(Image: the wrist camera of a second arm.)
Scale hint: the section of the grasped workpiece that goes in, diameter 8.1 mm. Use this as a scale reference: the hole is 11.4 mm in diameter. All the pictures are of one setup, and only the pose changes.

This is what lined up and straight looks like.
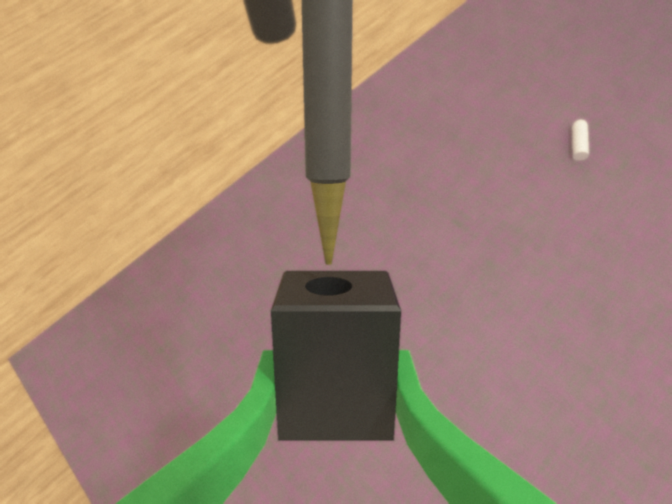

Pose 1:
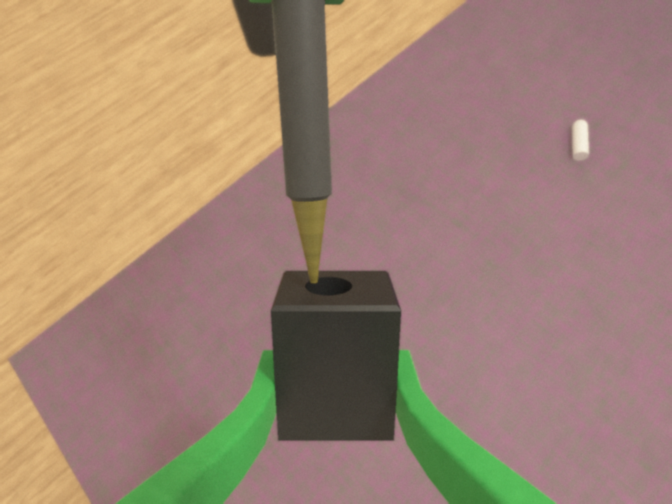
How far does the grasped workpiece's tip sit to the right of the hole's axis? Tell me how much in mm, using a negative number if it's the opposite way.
-3
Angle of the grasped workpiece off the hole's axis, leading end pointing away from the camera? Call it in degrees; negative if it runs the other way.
-1
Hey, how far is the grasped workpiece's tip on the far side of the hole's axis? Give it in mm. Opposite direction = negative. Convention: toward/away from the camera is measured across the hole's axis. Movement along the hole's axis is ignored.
-3

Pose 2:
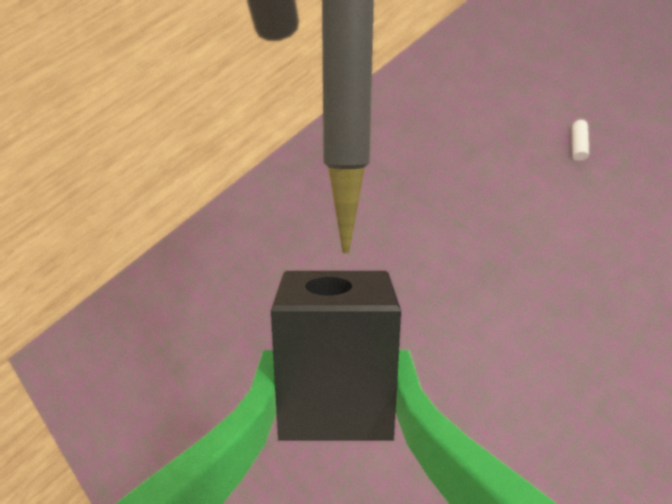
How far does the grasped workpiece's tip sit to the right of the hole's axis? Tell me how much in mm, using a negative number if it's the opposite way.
+4
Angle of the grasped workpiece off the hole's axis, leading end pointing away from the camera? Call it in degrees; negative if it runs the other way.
0
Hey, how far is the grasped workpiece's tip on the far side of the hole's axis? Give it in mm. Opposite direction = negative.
-1
